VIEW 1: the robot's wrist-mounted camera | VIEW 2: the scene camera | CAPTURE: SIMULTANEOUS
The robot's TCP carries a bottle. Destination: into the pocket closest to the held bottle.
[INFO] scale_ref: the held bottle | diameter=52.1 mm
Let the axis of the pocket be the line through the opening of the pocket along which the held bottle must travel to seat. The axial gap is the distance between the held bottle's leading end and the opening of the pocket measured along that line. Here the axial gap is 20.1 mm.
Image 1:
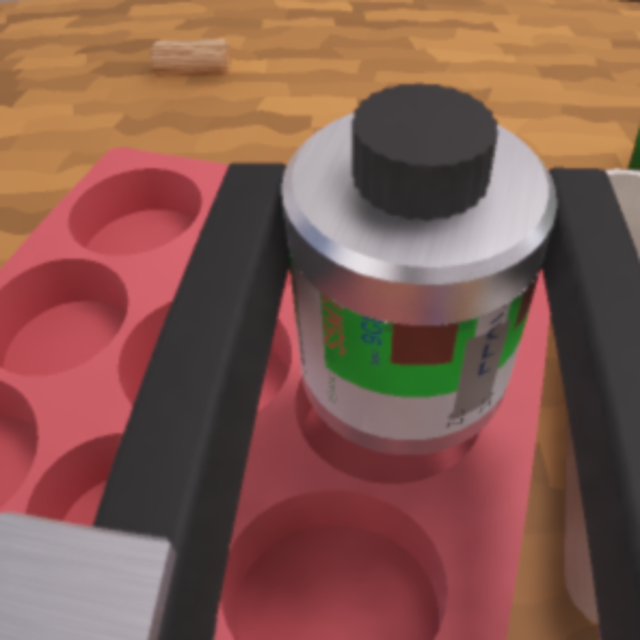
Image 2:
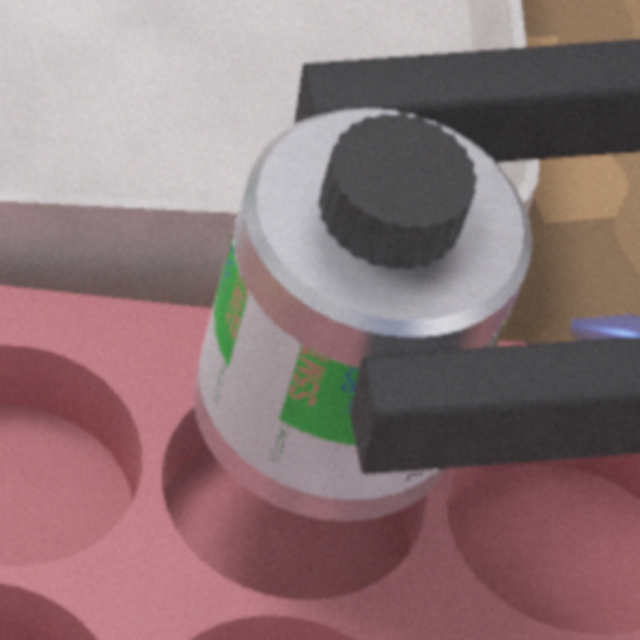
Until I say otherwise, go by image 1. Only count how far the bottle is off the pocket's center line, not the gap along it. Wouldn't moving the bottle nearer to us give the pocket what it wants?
No
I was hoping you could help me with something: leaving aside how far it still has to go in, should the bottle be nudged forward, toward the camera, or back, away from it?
back
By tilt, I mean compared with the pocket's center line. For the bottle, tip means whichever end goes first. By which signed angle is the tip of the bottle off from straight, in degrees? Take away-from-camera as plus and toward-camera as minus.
+3°
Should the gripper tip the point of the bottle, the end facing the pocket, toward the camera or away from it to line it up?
Toward the camera
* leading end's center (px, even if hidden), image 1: (405, 368)
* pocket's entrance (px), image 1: (390, 400)
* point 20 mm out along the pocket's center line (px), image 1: (392, 356)
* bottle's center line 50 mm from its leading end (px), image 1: (417, 224)
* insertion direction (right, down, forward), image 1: [-0.05, 0.77, 0.63]
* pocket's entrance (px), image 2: (294, 484)
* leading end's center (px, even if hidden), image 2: (323, 413)
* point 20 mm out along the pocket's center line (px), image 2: (306, 428)
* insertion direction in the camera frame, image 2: [-0.01, 0.63, 0.77]
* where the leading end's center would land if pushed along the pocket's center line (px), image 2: (310, 470)
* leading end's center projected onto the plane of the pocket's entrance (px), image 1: (401, 413)
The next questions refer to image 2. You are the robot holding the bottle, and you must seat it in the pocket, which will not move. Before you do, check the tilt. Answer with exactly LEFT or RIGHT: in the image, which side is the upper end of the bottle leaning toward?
RIGHT
